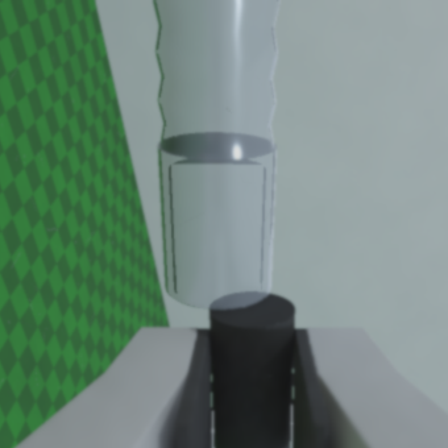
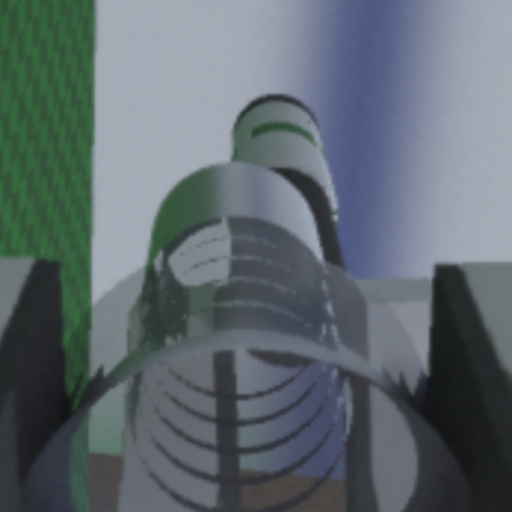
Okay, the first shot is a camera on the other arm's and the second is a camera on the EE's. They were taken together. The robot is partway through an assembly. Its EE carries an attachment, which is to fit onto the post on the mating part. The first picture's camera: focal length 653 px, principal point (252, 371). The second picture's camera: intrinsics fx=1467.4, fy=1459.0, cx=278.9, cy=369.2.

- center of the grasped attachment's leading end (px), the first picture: (218, 286)
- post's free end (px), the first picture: (252, 308)
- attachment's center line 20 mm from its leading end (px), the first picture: (217, 174)
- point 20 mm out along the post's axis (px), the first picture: (252, 189)
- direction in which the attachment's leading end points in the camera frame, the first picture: [-0.02, 0.85, 0.53]
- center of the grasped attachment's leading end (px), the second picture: (234, 242)
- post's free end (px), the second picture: (289, 307)
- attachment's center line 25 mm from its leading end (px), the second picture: (236, 310)
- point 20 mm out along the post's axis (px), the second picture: (293, 360)
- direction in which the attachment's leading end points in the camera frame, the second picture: [-0.04, -0.35, 0.94]
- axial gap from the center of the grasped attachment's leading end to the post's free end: 0.5 mm
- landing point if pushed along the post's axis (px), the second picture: (234, 241)
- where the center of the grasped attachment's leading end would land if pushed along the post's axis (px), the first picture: (218, 289)

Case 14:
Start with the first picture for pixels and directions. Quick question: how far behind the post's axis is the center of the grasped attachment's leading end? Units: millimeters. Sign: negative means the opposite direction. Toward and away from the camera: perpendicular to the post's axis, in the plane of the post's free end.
8.4

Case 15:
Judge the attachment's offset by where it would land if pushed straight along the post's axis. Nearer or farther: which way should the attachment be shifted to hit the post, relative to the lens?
Nearer

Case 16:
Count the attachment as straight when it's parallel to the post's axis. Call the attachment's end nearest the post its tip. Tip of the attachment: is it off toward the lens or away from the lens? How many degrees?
Away from the lens, 2°

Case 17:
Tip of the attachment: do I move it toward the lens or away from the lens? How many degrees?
Toward the lens, 2°

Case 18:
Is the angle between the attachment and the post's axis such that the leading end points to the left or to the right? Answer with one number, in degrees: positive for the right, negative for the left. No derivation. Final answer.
-1
